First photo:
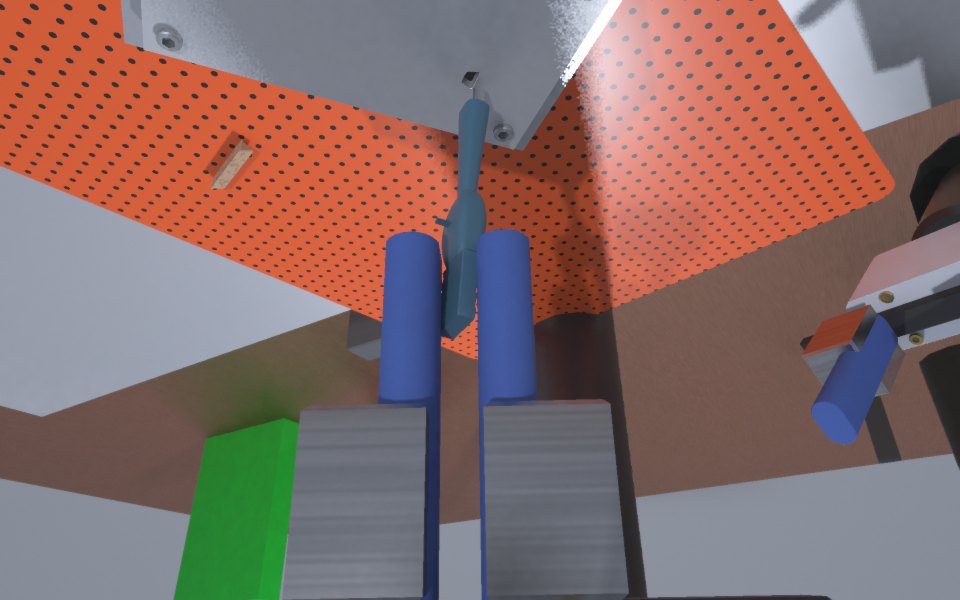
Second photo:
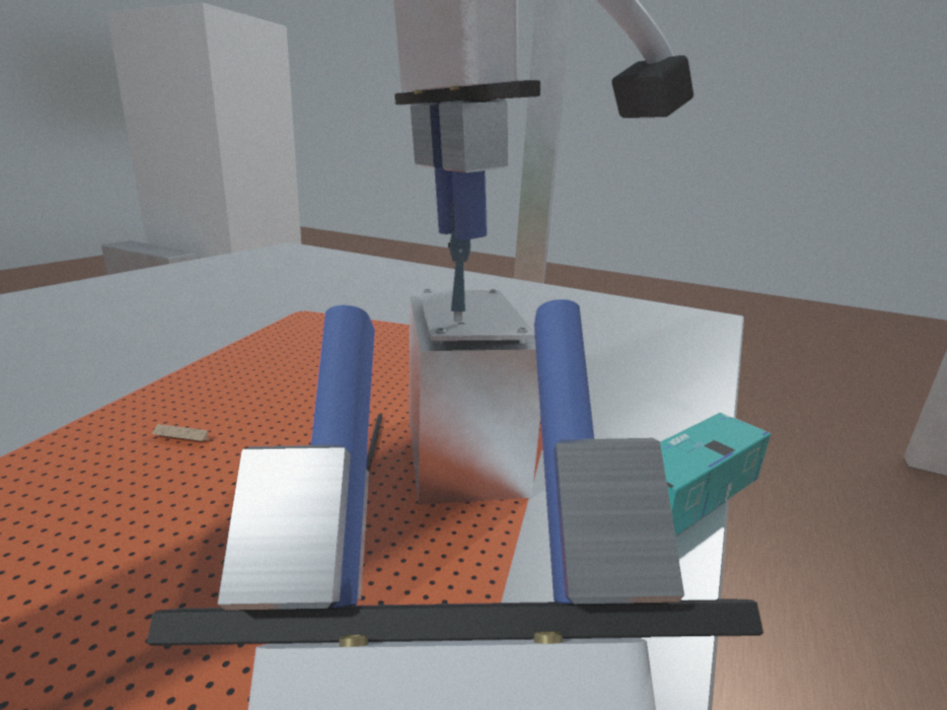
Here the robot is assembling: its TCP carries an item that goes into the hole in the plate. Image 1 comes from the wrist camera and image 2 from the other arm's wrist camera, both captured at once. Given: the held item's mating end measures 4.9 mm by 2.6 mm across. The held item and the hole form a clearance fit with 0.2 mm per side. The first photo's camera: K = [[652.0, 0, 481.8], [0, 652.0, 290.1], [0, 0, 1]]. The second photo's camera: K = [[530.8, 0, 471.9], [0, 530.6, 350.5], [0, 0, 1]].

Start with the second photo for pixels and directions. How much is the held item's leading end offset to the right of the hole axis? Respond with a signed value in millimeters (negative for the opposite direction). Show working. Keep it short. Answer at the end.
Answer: Tip at x=457, y=321, hole at x=460, y=323
Gap along the axis ≈ 1.9 mm
Pushed straight in, it lands at x=457, y=324
Its miss has a component of 3.0 px to the left
Scale that way ≈ 1.81 px/mm
Offset = 3.0 / 1.81 = 1.7 mm
Final answer: -1.7
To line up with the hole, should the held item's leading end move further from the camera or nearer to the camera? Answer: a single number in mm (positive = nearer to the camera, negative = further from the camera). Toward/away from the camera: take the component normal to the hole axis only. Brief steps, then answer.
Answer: The second photo: tip at x=457, y=321, hole at x=460, y=323
The first photo: tip at x=475, y=93, hole at x=469, y=79
Let g be the gap along the axis, d the offset away from the second photo's camera, and s the offset to the right in the second photo
s ≈ -1.7 mm
In the second photo it looks 1.0 mm out along the axis: 0.95 g + 0.32 d = 1.0
In the first photo it looks 1.4 mm across the axis (right is positive): -0.87 d + 0.5 s = 1.4
Solving: g = 1.9 mm, d = -2.6 mm
Final answer: -2.6
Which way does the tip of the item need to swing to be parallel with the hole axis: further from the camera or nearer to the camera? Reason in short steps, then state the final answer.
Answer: If it were straight, the item would be seen about 72° from end-on
It's seen about 76° from end-on
Its back end leans 76 - 72 = 4° further from the camera, so its tip points nearer to the camera
Final answer: further
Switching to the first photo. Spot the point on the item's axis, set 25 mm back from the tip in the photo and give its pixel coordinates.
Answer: x=468, y=173
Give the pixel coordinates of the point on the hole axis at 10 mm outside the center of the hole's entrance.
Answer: x=470, y=110
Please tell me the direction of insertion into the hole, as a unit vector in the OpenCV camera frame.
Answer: [-0.01, -0.87, 0.50]
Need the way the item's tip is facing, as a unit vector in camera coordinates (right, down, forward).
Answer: [0.06, -0.85, 0.52]
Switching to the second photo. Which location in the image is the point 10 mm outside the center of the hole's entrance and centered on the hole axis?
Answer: x=461, y=306
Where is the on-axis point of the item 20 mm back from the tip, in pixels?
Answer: x=458, y=285
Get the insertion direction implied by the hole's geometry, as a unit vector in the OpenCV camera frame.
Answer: [-0.05, 0.93, 0.36]
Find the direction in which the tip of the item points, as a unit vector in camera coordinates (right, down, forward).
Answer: [-0.04, 0.95, 0.30]
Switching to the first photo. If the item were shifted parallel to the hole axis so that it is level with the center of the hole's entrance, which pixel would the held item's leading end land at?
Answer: x=475, y=88
